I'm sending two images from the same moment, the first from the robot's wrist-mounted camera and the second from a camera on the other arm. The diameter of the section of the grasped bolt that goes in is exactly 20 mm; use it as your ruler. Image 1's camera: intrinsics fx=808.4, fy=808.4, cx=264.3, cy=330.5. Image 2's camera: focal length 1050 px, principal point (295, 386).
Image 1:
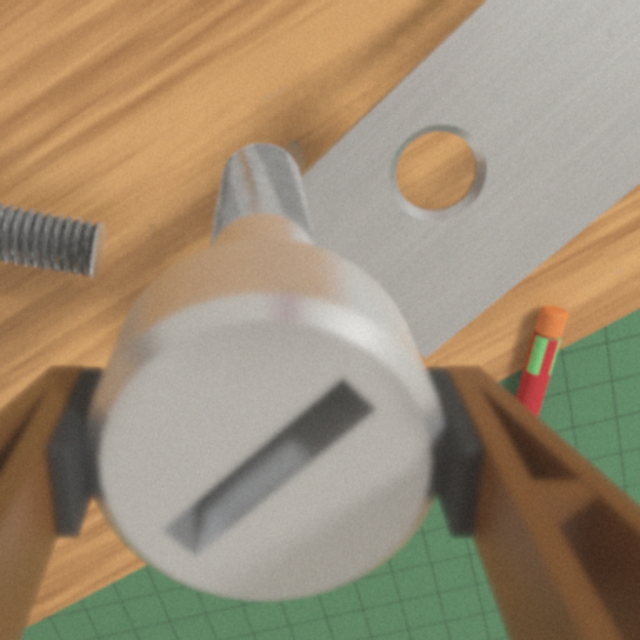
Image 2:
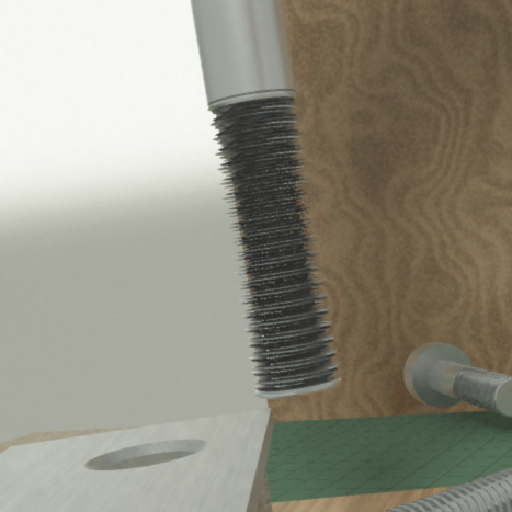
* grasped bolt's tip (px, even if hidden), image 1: (261, 181)
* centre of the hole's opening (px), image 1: (437, 174)
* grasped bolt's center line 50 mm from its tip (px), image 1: (262, 243)
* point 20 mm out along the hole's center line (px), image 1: (455, 194)
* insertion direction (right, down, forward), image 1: [0.00, -0.40, 0.91]
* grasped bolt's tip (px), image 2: (298, 390)
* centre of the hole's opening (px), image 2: (146, 454)
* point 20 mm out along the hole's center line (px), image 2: (128, 353)
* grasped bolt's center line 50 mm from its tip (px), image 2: (262, 164)
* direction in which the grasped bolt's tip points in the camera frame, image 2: [0.16, 0.98, 0.14]
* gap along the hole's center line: 3.5 mm
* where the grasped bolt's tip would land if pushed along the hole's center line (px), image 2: (300, 405)
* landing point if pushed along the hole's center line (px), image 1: (261, 178)
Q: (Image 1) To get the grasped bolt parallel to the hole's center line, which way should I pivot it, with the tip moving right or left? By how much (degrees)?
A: 0 degrees
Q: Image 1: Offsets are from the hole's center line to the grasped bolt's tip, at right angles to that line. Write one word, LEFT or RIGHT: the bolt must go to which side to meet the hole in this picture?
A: RIGHT
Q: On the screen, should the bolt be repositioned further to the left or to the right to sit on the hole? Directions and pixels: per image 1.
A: It should be repositioned further to the right.
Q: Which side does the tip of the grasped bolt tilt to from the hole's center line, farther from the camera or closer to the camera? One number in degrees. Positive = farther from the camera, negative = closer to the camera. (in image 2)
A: 0
